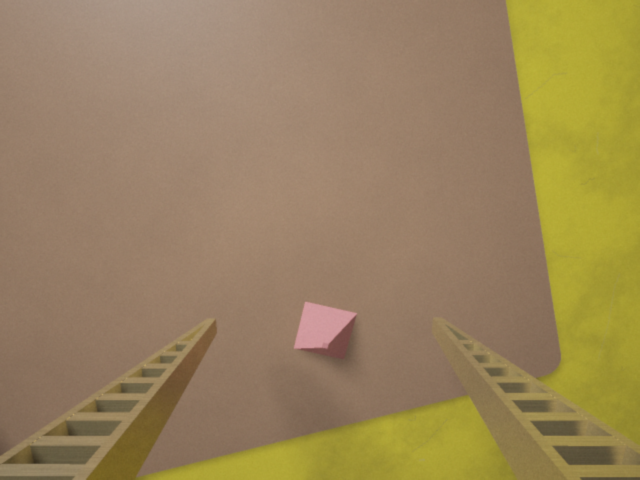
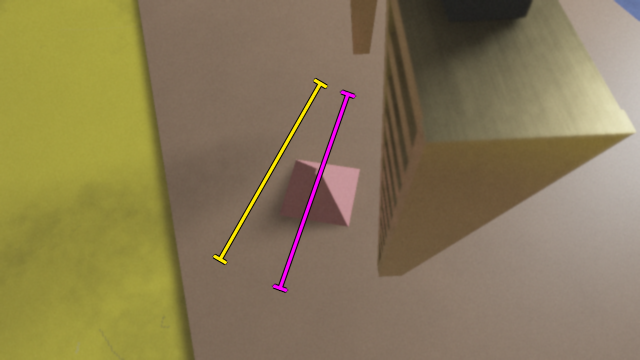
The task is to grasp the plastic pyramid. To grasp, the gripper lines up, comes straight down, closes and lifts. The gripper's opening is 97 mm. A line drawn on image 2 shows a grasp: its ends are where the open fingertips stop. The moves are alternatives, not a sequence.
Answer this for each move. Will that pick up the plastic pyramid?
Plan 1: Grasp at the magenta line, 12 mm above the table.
No.
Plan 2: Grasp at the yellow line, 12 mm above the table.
No.
